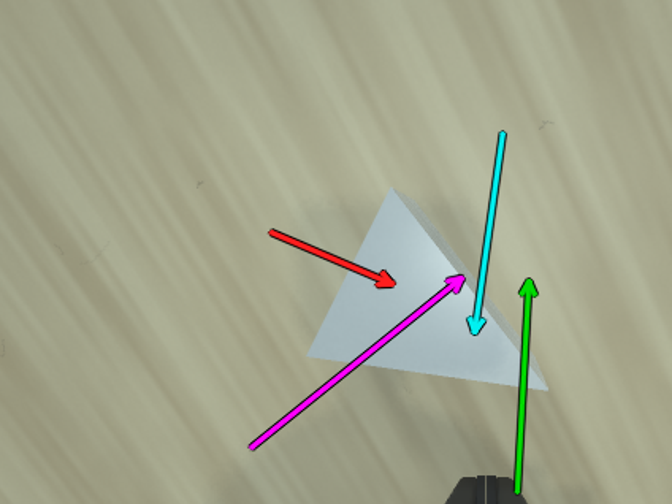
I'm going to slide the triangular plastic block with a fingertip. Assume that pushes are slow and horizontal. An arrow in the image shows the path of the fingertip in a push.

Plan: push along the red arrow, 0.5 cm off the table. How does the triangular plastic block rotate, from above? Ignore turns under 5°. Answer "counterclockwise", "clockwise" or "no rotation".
no rotation
